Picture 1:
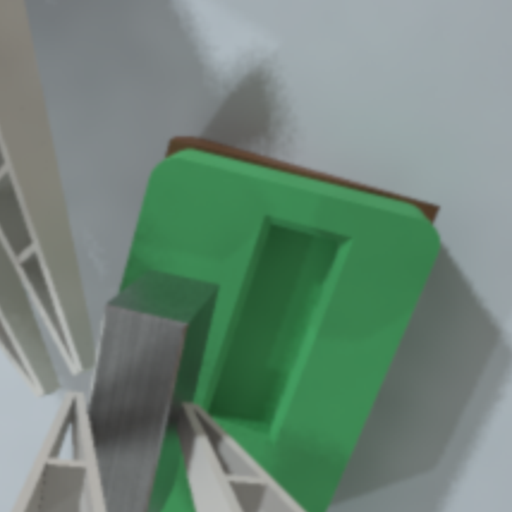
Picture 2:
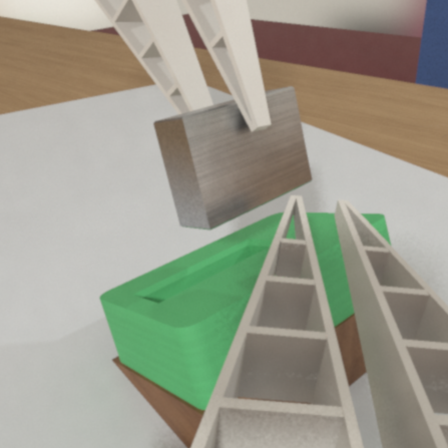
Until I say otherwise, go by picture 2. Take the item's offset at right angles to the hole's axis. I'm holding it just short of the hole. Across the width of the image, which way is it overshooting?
To the right.
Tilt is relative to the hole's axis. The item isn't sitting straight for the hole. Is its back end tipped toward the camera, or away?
Toward
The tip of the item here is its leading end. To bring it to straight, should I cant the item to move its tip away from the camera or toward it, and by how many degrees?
Tip toward the camera, 3°
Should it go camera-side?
No.
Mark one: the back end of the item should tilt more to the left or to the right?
left
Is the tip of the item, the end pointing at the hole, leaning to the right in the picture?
No
